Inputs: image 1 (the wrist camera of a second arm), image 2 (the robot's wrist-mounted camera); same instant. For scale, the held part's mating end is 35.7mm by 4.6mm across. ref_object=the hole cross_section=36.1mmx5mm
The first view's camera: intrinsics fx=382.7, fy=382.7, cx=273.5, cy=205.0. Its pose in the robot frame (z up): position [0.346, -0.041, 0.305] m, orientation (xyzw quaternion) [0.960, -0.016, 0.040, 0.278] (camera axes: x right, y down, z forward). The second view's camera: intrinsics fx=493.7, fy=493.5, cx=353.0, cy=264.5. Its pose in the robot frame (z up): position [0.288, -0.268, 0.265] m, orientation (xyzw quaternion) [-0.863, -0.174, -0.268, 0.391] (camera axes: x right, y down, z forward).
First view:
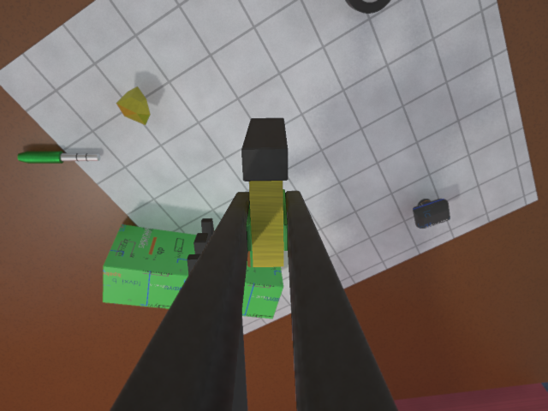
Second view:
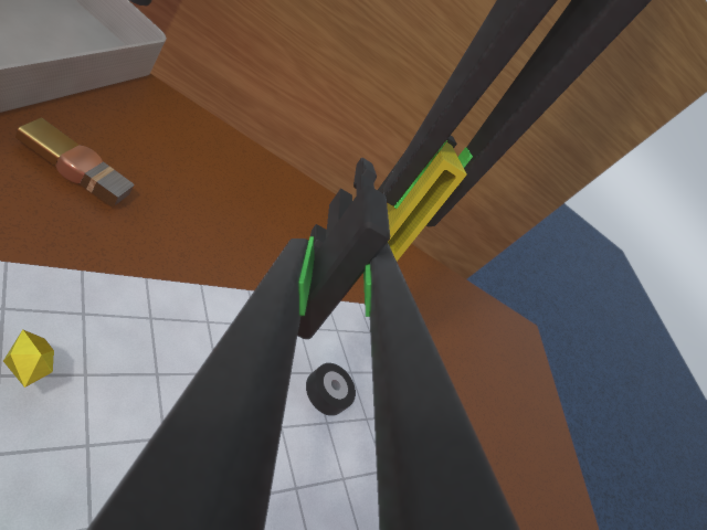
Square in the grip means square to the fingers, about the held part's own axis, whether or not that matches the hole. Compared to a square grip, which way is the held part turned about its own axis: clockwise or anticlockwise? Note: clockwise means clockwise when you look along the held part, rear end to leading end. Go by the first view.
clockwise
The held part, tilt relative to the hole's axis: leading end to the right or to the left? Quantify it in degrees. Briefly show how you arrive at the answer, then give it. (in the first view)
Leading end at (201,236)
10 mm back along its center line: (203,258)
If it were straight, that would be at (203,259)
The difference has a component of 0.1 px to the right
At about 2.57 px/mm, that's 0.1 / 2.57 = 0.0 mm
Its rear end leans asin(0.0 / 10) = 0° that way
=> 0°
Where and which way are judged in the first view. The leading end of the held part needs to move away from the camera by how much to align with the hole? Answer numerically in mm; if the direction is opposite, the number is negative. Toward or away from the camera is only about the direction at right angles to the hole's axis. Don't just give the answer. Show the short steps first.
The first view: leading end at (201,236), hole at (269,236)
The second view: leading end at (340,199), hole at (418,214)
Let g be the gap along the axis, d the offset away from the first view's camera, and s the offset to the right in the first view
s ≈ -25.3 mm
In the first view it looks -0.7 mm out along the axis: 0.88 g - 0.47 d - 0.05 s = -0.7
In the second view it looks -23.4 mm across the axis (right is positive): -0.83 d + 0.55 s = -23.4
Solving: g = 3.9 mm, d = 11.4 mm
=> -11.4
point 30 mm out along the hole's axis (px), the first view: (271,304)
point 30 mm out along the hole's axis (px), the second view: (429,259)
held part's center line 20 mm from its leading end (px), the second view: (338,228)
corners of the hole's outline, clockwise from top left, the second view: (445,168), (457,176), (394,255), (382,248)
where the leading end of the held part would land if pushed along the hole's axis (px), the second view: (341,194)
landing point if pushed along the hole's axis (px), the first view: (200,227)
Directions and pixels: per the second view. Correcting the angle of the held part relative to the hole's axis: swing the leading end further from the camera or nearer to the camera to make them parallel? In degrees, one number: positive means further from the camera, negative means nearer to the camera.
+1
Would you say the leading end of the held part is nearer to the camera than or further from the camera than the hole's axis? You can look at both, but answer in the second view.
nearer
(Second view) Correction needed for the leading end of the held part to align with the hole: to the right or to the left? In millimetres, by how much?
25.4 mm right
